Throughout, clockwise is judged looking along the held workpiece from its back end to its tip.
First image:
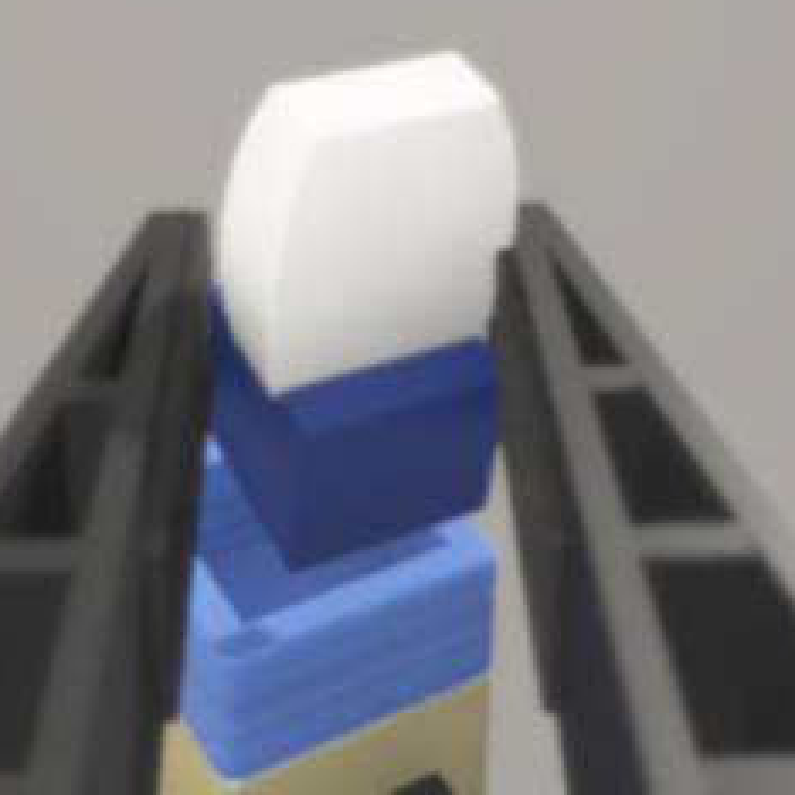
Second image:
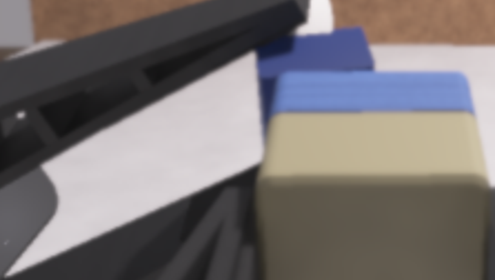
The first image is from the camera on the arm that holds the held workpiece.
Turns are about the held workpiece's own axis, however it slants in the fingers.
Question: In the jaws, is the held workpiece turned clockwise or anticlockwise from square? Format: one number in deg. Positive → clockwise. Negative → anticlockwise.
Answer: -26
